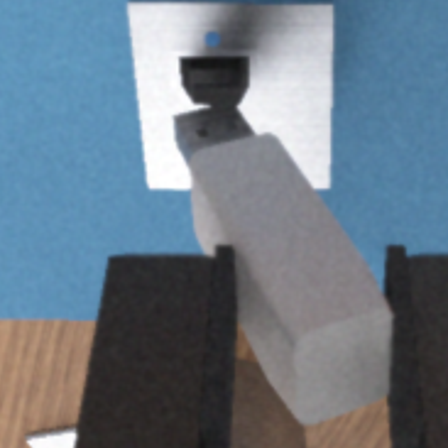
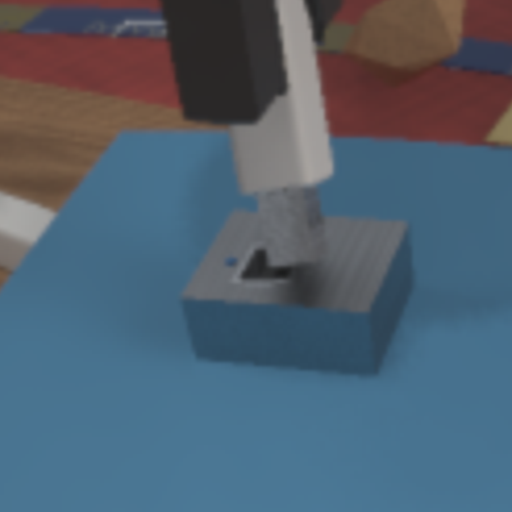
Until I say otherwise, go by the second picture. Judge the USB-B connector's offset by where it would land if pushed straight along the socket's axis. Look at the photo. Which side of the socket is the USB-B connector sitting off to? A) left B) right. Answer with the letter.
B

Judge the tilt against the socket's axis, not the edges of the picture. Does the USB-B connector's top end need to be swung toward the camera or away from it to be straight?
The top end needs to be swung toward the camera.

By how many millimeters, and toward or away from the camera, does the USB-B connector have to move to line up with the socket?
3.8 mm away from the camera.

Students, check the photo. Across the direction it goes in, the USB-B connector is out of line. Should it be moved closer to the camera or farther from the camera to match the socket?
Farther
